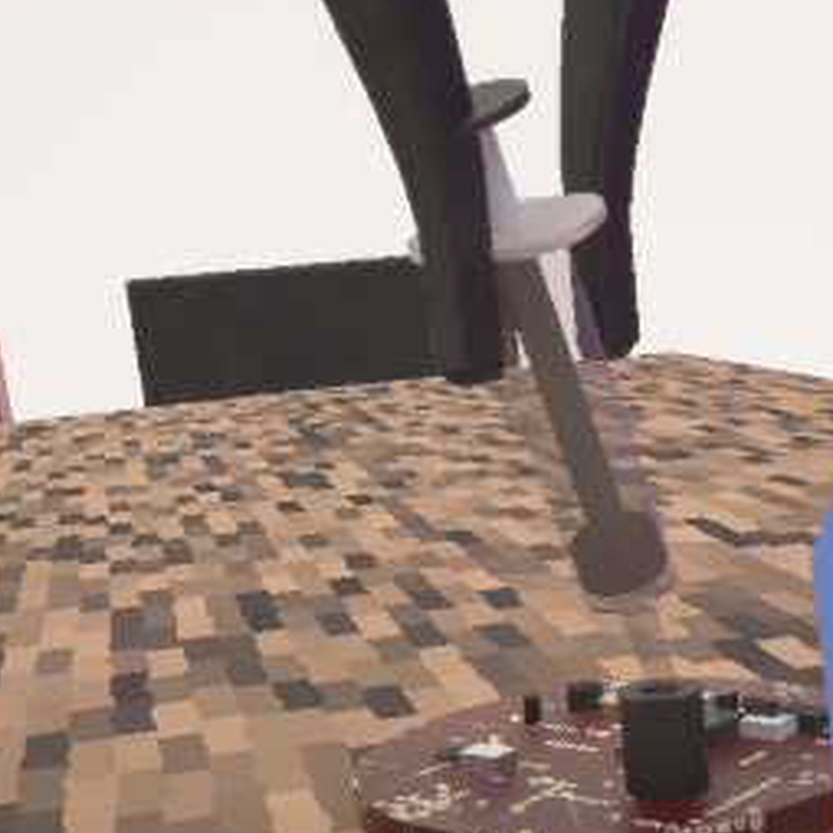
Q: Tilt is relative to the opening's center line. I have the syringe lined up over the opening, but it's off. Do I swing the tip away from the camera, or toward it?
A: Toward the camera.
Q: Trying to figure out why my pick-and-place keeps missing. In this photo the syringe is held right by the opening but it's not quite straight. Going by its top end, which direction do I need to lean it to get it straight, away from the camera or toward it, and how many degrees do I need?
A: Away from the camera, 18°
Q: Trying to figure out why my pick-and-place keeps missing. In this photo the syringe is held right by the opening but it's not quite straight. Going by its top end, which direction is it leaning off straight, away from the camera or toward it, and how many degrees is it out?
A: Toward the camera, 18°
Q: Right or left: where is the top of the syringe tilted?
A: left
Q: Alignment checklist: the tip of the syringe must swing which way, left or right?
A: left
